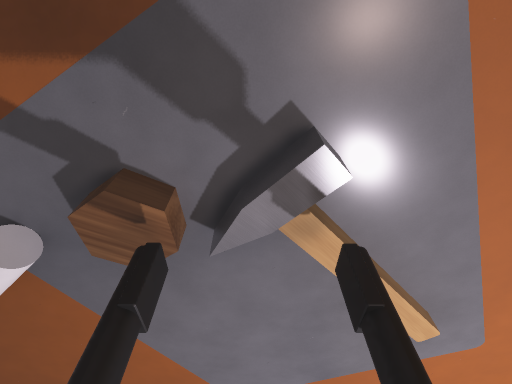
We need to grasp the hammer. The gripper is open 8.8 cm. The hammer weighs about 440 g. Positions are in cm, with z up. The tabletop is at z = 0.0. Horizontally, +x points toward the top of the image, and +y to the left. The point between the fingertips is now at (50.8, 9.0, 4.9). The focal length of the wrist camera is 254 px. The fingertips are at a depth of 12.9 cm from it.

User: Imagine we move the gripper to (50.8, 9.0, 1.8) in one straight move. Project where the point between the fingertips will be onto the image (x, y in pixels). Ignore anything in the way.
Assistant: (252, 218)

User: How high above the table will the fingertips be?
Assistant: 1.8 cm

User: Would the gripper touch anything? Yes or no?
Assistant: Yes

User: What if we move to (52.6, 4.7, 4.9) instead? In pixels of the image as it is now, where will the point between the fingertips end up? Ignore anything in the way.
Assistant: (343, 231)

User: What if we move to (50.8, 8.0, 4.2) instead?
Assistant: (270, 246)

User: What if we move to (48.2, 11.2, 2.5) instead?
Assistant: (218, 256)

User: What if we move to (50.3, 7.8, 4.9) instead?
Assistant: (274, 263)
